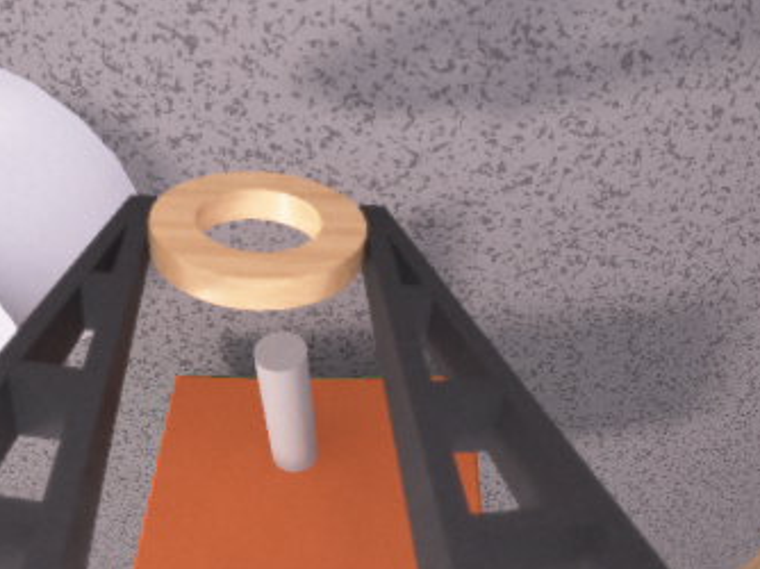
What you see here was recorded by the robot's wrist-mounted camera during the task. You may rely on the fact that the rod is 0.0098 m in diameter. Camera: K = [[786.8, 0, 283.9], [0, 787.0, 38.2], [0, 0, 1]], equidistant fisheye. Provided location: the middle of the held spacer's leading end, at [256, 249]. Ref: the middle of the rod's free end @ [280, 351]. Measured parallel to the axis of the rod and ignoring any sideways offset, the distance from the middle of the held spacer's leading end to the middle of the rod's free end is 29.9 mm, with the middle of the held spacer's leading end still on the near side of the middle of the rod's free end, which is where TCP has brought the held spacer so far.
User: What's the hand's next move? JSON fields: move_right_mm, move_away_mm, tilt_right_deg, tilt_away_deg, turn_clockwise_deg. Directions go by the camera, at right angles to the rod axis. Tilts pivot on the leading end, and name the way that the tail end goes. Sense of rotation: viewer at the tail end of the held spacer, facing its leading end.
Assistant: {"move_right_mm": 1.4, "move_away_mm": 3.3, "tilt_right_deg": -10, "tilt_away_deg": -11, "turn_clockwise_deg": 0}
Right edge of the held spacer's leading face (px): [360, 248]
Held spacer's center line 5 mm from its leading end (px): [258, 221]
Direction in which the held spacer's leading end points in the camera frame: [-0.06, 0.96, 0.28]
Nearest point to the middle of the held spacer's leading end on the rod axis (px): [263, 234]
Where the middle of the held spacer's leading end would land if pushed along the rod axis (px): [274, 365]
